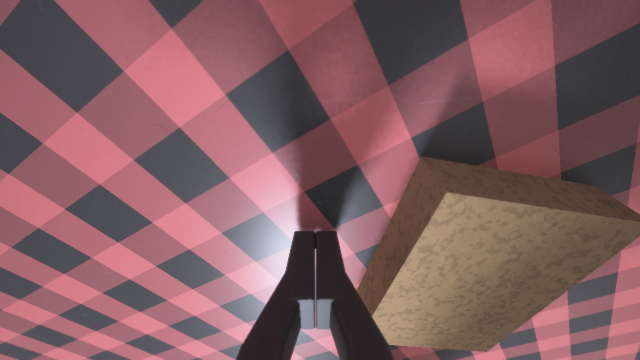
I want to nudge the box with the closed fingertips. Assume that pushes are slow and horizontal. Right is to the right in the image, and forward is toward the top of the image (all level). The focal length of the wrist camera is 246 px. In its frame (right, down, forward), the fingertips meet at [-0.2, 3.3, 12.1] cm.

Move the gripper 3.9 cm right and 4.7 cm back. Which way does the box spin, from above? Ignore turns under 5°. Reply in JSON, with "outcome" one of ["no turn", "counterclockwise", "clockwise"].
{"outcome": "counterclockwise"}

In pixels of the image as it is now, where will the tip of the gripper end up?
[381, 298]

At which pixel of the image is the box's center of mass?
[460, 273]
